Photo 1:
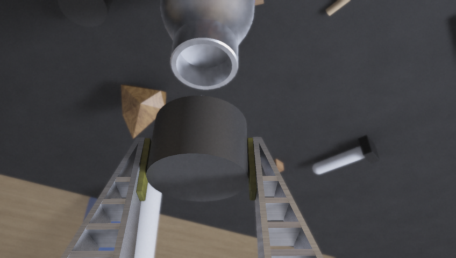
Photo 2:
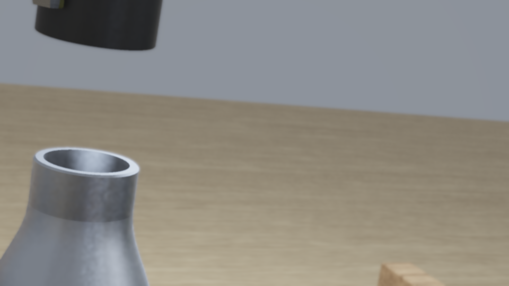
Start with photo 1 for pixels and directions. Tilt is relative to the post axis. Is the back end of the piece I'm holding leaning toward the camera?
No.
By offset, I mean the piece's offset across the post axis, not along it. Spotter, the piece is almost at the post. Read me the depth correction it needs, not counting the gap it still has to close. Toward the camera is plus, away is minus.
-3.0 mm
